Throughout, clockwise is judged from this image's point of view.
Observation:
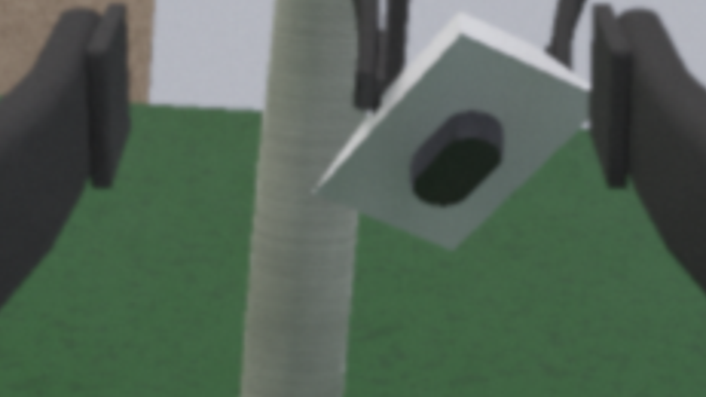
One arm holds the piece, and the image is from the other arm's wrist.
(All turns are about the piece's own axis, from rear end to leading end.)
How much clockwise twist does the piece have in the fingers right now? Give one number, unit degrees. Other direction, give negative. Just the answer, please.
27
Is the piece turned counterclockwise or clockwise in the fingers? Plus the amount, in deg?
Clockwise, 27 degrees
